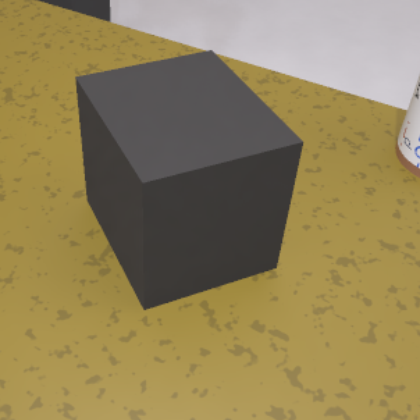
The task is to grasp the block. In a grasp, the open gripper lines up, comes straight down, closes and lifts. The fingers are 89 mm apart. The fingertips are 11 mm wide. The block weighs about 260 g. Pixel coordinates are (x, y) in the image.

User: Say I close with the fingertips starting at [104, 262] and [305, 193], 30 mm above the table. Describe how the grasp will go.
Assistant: It's held firmly, and lifts cleanly.
